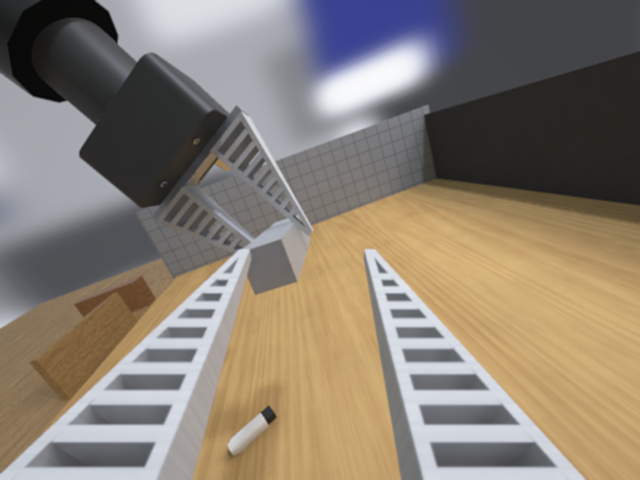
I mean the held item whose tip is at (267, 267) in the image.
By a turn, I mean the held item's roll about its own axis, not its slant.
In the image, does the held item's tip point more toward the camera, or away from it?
toward
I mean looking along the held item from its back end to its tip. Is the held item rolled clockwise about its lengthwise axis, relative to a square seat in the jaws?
no
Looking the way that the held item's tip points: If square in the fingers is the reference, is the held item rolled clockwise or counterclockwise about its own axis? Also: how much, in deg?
28° counterclockwise
